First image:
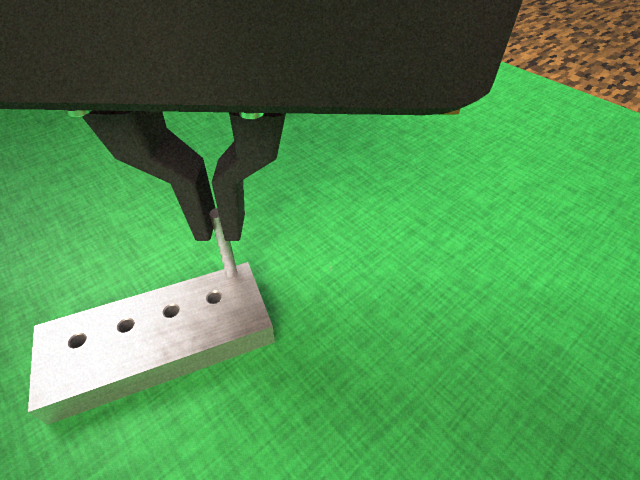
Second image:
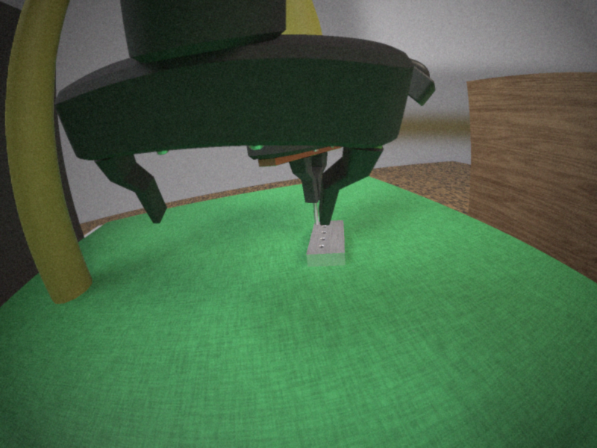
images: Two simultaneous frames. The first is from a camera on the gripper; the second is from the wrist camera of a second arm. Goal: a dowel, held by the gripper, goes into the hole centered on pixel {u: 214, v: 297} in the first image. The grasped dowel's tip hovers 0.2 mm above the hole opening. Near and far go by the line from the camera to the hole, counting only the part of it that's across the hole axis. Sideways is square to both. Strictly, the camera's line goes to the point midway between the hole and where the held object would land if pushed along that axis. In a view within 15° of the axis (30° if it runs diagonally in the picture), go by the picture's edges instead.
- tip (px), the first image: (231, 272)
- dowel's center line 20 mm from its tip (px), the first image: (222, 235)
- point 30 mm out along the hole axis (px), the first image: (195, 237)
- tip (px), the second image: (316, 223)
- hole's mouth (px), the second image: (324, 226)
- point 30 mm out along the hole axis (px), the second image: (321, 196)
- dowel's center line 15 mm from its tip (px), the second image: (315, 209)
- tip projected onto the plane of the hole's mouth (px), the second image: (316, 224)
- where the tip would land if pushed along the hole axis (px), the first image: (231, 273)

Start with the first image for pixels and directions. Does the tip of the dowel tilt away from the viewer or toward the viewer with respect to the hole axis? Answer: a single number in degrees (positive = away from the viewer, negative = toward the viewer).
1

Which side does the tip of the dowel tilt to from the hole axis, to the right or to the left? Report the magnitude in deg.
0°

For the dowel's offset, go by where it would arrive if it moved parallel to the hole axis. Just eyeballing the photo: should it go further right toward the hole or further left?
It should go further left.

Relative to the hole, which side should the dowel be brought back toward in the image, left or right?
Left

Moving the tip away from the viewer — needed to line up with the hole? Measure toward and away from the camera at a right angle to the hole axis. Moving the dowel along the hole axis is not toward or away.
no

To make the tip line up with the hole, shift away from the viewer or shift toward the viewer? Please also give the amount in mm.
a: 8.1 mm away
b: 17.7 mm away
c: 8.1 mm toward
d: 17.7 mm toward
c

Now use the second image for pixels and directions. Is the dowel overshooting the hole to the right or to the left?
left

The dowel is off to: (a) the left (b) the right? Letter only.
a

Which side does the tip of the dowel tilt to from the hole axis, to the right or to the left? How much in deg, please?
left, 1°

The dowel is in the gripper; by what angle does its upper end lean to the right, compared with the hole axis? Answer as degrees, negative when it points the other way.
1
